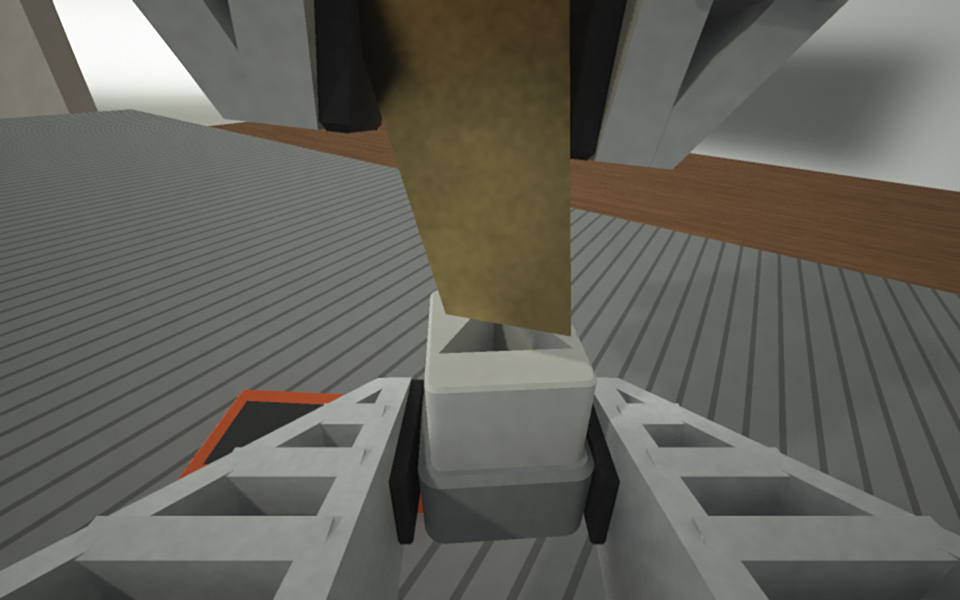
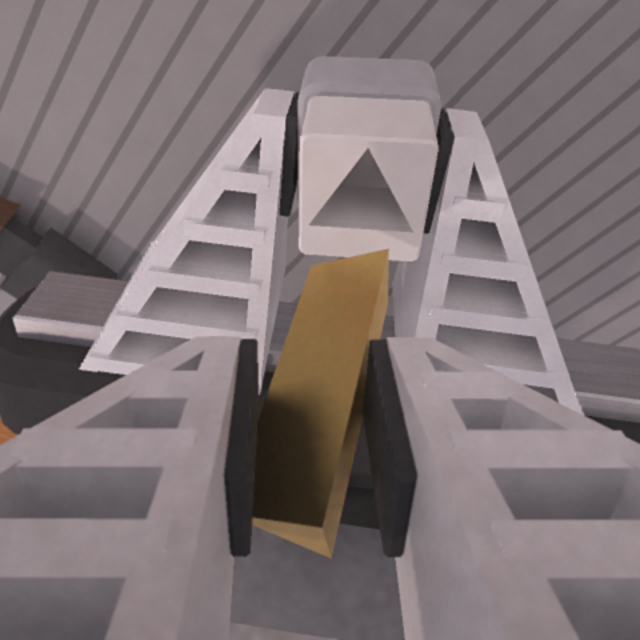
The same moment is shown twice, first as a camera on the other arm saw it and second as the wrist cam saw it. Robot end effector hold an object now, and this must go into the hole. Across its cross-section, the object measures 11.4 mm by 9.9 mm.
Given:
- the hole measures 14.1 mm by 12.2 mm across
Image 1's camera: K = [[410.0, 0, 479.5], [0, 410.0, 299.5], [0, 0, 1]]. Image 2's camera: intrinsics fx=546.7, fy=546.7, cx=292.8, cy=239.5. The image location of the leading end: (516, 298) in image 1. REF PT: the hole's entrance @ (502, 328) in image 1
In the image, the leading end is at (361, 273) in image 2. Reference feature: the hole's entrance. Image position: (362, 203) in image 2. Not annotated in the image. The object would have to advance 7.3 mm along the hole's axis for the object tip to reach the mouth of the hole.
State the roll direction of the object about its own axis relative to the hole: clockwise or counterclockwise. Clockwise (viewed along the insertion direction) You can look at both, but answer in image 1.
clockwise

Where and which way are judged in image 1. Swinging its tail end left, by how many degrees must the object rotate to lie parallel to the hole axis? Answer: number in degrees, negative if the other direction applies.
-8

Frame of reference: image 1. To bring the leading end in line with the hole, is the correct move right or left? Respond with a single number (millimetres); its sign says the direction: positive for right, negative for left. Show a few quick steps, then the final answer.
Leading end at (516, 298), hole at (502, 328)
Gap along the axis ≈ 7.3 mm
Pushed straight in, it lands at (512, 360)
Its miss has a component of 11.9 px right
Scale that way ≈ 9.44 px/mm
Offset = 11.9 / 9.44 = 1.3 mm
So: -1.3

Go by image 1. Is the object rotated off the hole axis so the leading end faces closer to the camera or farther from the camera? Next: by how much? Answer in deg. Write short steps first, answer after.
If it were straight, the object would be seen about 59° from end-on
It's seen about 45° from end-on
Its tail end leans 59 - 45 = 14° closer to the camera, so its leading end points farther from the camera
So: farther, 14°

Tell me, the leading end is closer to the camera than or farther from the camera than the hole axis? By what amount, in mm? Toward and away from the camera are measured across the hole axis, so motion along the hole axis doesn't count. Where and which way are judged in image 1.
closer, 5.5 mm
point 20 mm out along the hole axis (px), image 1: (509, 139)
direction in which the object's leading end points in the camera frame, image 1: [0.16, 0.70, 0.70]
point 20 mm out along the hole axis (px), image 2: (360, 314)
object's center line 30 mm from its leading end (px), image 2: (293, 530)
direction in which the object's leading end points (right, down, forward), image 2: [0.29, -0.74, 0.60]
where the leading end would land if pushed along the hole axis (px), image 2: (362, 238)

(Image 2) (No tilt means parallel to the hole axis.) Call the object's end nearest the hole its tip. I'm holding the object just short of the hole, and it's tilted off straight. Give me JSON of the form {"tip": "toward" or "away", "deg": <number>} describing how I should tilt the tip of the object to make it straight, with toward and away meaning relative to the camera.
{"tip": "away", "deg": 12}

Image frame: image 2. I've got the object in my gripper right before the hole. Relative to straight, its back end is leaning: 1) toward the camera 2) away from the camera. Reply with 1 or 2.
2
